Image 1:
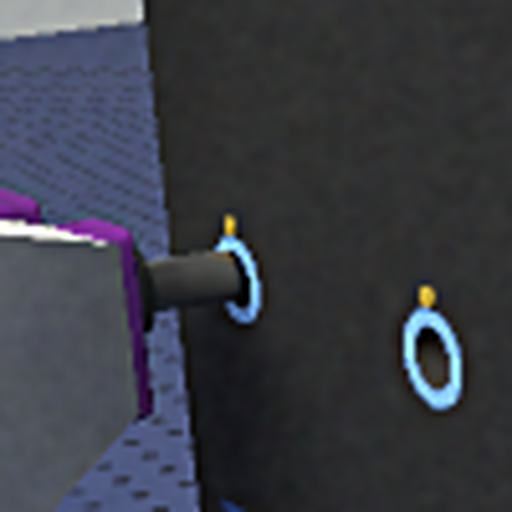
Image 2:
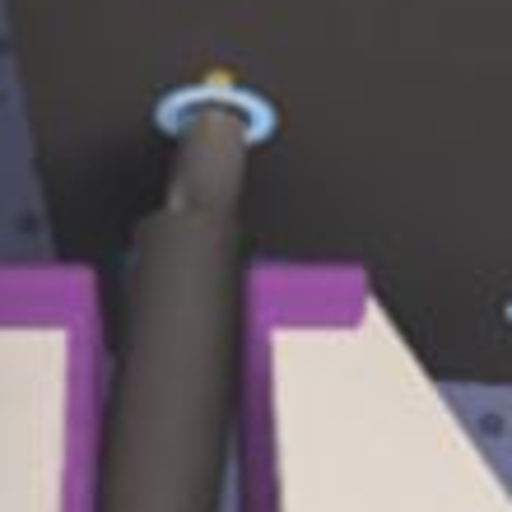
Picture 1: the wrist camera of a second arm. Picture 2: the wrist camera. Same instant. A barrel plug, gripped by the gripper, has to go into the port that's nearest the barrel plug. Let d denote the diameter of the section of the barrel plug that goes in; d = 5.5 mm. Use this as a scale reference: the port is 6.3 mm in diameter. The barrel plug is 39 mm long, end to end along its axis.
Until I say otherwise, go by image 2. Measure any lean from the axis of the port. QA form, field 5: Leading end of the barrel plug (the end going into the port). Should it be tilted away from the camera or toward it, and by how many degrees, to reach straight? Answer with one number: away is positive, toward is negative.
-2°
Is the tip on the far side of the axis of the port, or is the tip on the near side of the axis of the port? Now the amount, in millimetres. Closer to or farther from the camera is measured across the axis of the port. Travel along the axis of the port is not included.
near side, 0.7 mm
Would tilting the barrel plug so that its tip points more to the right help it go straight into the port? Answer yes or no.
no
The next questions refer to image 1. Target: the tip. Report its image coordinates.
[234, 274]
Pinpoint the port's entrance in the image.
[237, 280]
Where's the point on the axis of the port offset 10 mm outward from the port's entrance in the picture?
[154, 298]
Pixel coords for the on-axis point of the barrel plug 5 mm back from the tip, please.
[191, 280]
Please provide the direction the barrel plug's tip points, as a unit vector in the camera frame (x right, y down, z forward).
[0.86, -0.23, 0.46]
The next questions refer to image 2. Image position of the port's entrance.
[215, 118]
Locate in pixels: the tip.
[215, 116]
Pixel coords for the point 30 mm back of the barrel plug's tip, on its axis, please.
[159, 475]
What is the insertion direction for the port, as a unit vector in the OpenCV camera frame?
[0.07, -0.91, 0.40]
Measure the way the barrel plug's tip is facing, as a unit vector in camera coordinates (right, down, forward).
[0.15, -0.89, 0.43]
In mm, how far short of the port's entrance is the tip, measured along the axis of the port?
0.3 mm
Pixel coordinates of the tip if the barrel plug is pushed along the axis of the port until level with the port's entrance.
[215, 113]
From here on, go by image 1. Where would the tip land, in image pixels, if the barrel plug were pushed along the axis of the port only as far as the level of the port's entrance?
[236, 273]
